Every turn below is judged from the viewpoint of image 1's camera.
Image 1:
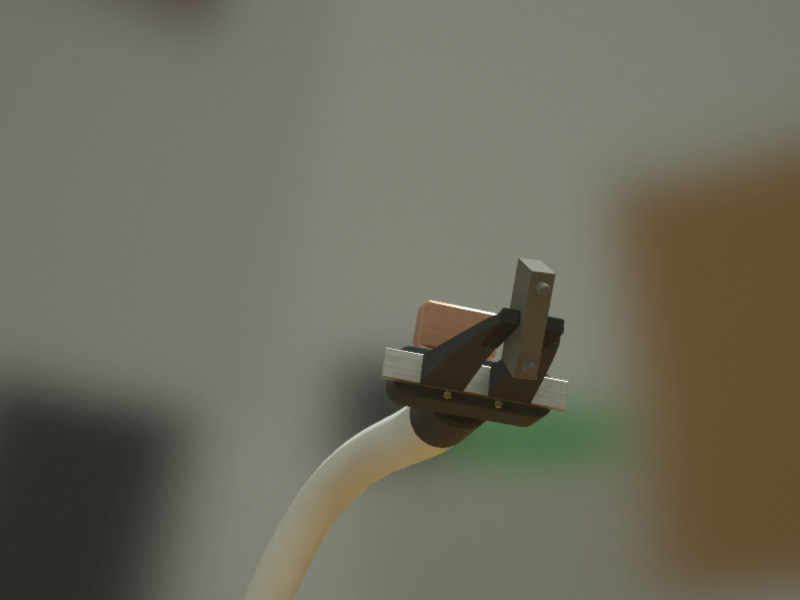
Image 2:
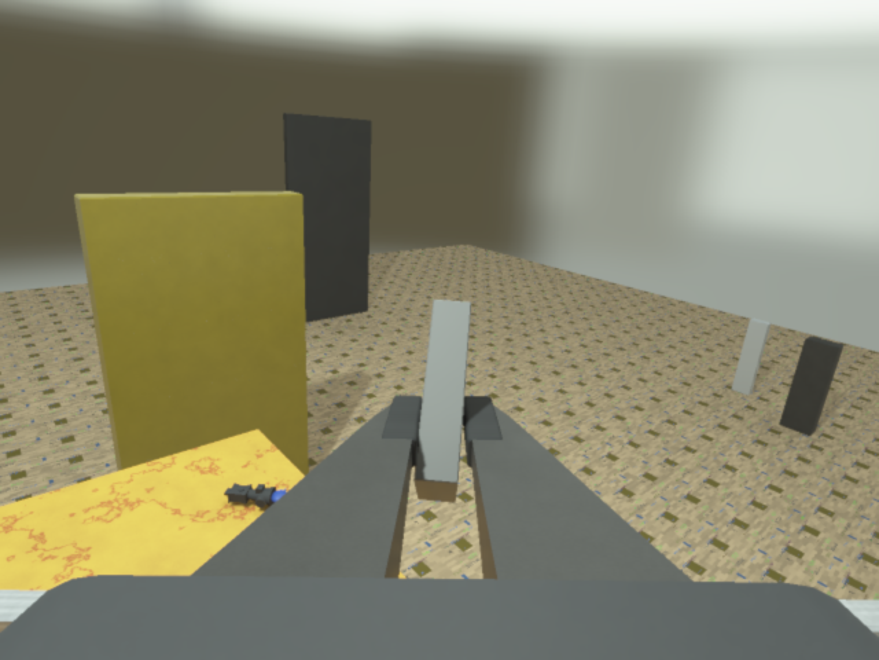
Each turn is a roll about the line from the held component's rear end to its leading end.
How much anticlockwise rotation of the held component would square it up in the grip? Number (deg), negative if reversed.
-5
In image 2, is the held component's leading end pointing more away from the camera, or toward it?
away
